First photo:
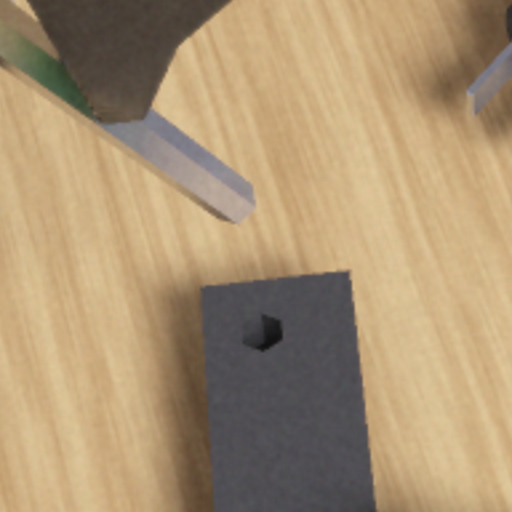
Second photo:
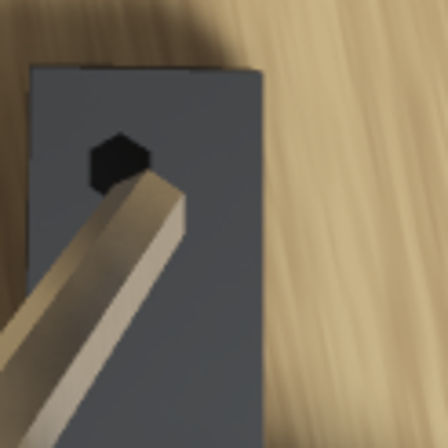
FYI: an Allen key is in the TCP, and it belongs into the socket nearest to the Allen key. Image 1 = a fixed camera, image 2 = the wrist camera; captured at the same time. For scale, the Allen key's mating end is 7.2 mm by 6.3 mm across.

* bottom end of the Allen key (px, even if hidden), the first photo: (236, 203)
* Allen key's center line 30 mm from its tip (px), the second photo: (45, 359)
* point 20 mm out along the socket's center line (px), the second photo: (135, 189)
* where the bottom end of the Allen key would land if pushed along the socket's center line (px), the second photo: (118, 168)
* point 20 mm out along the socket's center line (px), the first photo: (248, 261)
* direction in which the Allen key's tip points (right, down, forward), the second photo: [0.31, -0.13, 0.94]
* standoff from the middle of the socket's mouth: 35 mm
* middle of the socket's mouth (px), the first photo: (262, 332)
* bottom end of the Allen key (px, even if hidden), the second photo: (149, 208)
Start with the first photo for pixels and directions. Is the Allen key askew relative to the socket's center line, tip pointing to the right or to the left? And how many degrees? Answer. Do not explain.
right, 20°
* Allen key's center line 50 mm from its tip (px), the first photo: (70, 81)
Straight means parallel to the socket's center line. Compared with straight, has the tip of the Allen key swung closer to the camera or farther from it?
farther
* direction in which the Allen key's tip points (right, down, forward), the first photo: [0.36, 0.24, 0.90]
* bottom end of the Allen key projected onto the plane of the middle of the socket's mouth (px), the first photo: (261, 332)
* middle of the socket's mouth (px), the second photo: (119, 168)
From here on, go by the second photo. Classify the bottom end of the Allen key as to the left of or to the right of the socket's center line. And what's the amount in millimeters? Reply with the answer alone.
0 mm
